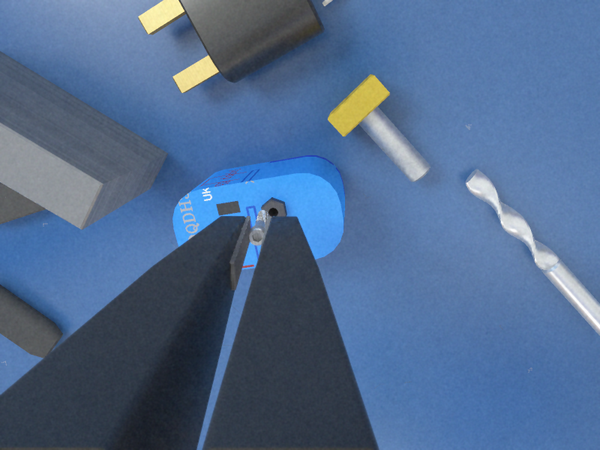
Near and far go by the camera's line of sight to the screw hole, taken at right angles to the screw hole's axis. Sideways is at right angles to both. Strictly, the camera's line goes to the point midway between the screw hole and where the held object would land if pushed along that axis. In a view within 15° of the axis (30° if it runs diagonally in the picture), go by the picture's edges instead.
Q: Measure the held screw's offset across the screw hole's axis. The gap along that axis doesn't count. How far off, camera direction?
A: 4 mm too close to the camera.

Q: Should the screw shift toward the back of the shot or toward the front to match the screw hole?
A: Toward the back

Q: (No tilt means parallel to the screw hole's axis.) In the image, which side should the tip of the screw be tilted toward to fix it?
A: Right

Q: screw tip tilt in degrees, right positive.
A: -5

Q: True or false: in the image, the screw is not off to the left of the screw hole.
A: False
